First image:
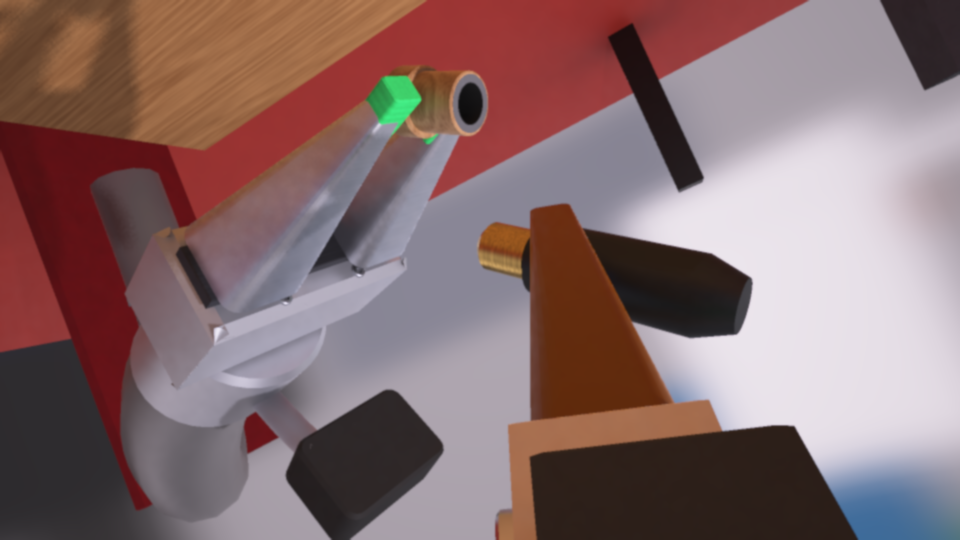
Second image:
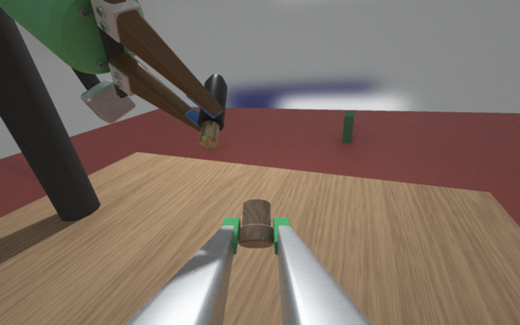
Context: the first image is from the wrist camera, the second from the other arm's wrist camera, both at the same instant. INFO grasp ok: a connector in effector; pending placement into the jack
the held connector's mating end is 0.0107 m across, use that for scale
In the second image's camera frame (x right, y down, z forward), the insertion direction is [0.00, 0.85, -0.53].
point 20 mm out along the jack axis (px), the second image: [257, 175]
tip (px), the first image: [487, 244]
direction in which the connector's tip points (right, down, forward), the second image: [0.01, 0.86, -0.51]
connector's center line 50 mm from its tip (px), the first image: [723, 301]
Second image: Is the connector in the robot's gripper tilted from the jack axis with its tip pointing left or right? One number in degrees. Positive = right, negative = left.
1
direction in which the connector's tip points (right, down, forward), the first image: [-0.80, -0.22, 0.57]
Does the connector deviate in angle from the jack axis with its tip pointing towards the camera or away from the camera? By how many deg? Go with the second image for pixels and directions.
away, 1°
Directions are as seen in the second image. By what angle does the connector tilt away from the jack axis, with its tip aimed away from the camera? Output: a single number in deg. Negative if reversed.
1
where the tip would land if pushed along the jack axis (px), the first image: [405, 227]
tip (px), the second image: [208, 143]
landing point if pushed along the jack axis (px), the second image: [201, 183]
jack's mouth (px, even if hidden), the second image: [256, 204]
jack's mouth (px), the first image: [470, 103]
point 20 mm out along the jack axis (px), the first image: [535, 106]
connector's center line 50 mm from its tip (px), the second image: [216, 83]
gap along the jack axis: 24.8 mm
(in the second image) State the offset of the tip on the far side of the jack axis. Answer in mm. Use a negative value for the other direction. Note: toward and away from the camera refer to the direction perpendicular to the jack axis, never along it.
-23.3
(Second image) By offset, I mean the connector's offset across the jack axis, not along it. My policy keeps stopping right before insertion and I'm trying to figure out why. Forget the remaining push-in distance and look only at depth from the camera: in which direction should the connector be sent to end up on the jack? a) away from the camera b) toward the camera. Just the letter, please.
a
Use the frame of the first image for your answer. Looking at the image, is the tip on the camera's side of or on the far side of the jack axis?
camera's side
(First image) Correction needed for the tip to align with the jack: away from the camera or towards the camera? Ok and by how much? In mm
away, 20.9 mm
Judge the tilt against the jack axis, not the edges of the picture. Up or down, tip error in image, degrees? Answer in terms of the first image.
Up 2°
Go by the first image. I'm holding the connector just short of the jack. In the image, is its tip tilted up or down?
Up
